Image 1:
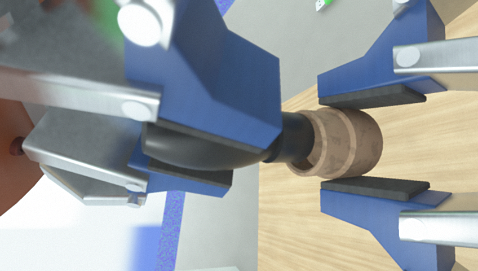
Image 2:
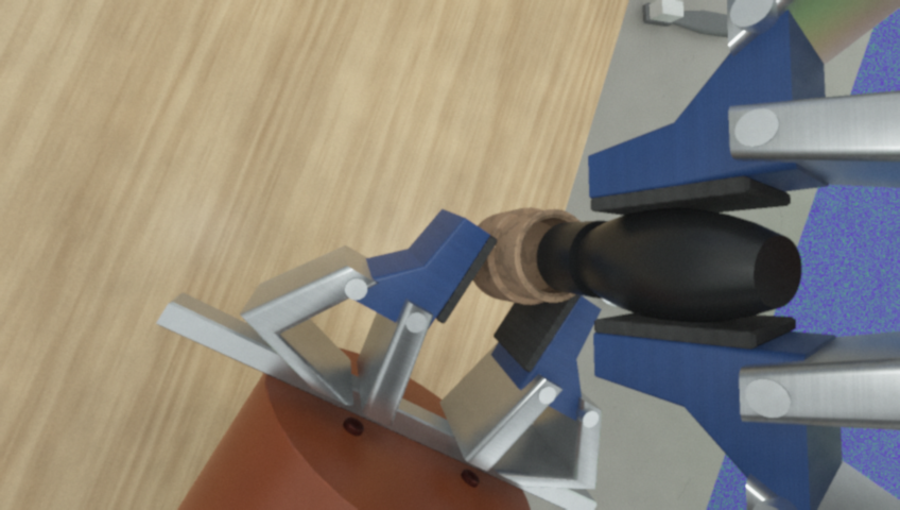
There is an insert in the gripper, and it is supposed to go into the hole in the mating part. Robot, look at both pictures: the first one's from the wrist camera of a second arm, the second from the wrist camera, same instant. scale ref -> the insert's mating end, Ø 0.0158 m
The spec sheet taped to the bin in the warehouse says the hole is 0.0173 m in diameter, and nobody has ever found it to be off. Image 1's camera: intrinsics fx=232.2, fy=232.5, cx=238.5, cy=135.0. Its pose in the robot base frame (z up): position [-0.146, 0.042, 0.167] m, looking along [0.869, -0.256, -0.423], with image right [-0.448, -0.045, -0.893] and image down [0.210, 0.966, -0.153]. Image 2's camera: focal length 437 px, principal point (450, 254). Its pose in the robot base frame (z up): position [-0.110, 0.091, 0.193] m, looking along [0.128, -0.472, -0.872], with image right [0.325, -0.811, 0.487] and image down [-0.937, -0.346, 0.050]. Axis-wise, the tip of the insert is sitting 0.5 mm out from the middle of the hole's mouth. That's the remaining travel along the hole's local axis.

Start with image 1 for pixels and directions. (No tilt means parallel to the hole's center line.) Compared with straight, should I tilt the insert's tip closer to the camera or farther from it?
Closer to the camera.

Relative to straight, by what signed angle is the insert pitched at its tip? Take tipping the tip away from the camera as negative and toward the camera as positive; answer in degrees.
-2°

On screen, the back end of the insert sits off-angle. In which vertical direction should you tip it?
Down

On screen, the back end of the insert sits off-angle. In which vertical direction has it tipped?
Up

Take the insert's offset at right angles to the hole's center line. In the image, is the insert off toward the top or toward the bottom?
Top
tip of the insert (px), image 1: (297, 137)
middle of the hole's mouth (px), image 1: (299, 143)
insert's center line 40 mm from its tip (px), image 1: (169, 132)
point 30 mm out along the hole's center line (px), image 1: (210, 144)
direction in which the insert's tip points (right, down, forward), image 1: [0.87, 0.03, 0.48]
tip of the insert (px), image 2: (564, 256)
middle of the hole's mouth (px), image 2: (556, 255)
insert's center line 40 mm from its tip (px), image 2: (735, 268)
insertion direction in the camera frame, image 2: [-0.36, 0.01, 0.93]
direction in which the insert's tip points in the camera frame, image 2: [-0.36, -0.04, 0.93]
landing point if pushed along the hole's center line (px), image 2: (563, 257)
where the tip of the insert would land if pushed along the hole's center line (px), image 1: (298, 137)

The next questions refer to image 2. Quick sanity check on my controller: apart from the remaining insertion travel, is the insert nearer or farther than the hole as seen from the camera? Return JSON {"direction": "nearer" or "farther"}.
{"direction": "farther"}

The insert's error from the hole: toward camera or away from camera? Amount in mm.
Away from camera, 1.8 mm.
